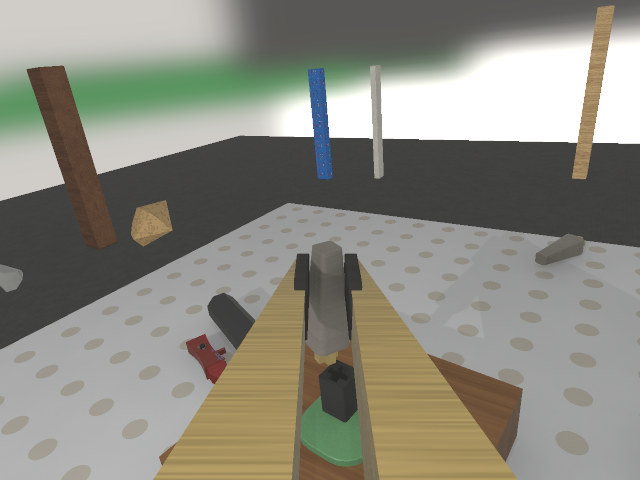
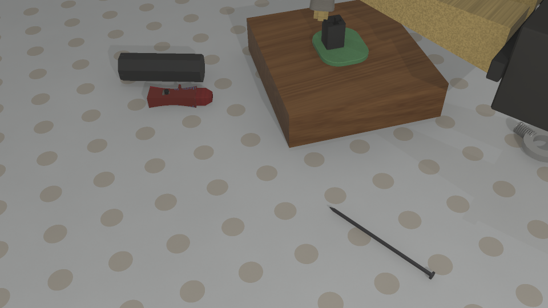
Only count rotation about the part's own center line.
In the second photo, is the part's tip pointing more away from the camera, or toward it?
away
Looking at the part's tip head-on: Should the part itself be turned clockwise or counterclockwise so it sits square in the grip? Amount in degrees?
counterclockwise, 31°
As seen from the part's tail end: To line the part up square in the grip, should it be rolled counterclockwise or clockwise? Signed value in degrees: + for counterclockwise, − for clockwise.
-31
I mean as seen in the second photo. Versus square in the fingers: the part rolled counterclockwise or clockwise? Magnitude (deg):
counterclockwise, 31°
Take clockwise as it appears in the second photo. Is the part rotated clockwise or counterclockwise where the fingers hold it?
counterclockwise
